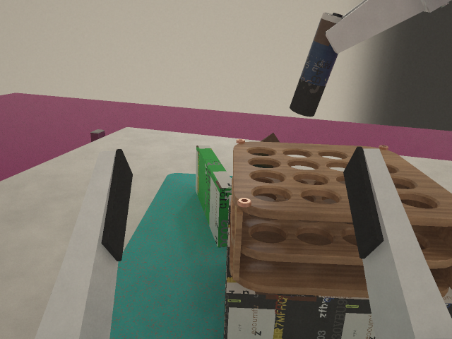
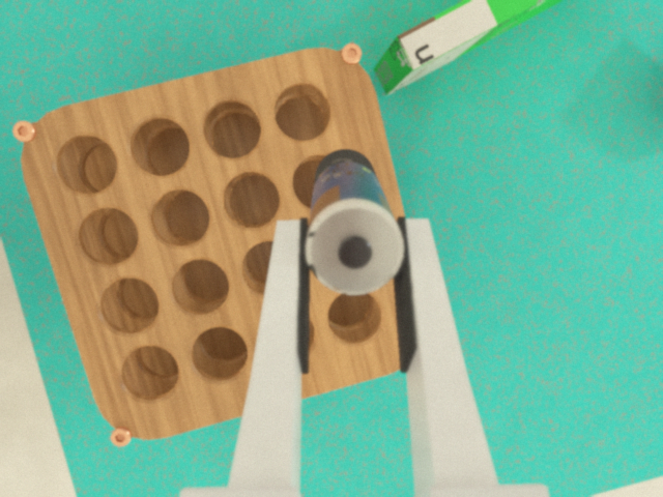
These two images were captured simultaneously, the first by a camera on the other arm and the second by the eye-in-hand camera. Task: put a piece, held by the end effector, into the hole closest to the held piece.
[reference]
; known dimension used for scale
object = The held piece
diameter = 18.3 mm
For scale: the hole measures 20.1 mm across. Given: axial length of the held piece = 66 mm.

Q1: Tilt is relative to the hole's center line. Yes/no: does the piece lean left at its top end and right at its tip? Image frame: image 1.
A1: no
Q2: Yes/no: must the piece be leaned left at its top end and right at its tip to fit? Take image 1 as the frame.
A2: yes
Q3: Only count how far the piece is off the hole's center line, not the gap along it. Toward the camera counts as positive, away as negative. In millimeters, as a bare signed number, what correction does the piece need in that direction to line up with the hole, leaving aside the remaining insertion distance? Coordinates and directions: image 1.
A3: 5
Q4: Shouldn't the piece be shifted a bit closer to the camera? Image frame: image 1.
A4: Yes
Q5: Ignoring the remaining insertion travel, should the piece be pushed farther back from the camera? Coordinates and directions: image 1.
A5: No.
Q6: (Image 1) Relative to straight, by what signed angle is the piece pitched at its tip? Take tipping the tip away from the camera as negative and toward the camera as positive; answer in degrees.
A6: -6°
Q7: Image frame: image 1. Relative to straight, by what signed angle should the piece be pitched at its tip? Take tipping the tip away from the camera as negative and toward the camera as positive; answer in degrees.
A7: +6°
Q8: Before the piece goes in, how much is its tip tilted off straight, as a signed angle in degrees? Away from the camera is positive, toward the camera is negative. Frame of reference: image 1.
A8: +6°
